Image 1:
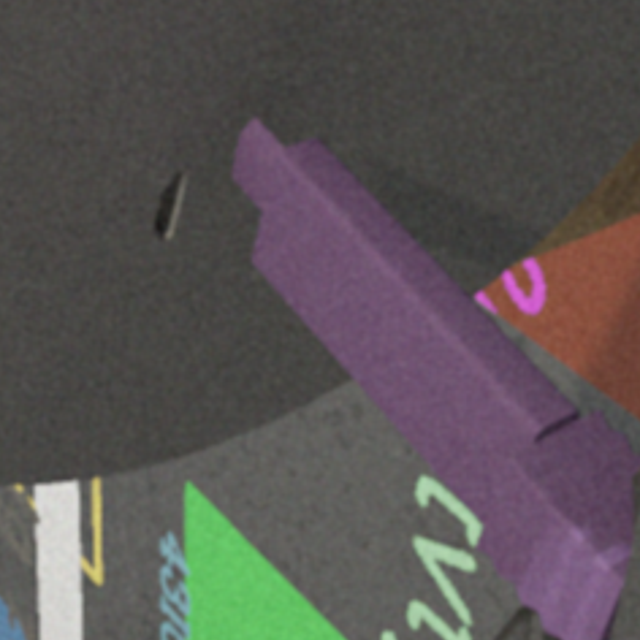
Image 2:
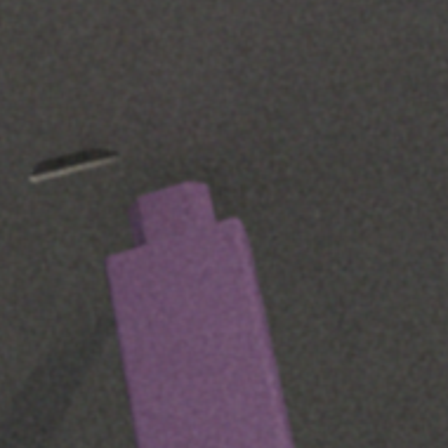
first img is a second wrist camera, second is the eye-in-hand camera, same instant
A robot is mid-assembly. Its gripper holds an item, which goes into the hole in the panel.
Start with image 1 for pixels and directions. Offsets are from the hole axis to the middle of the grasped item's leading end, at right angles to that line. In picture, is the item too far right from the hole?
Yes

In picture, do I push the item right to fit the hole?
No

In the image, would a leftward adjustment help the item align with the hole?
Yes

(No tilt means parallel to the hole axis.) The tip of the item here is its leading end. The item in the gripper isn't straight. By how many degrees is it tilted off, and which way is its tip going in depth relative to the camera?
5°, tip away from the camera

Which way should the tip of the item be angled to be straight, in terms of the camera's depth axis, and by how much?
Toward the camera, 5°

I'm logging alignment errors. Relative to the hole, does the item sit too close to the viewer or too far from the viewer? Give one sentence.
It sits too close to the viewer.

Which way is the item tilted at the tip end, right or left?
Left

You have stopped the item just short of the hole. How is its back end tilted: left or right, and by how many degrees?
Right, 4°
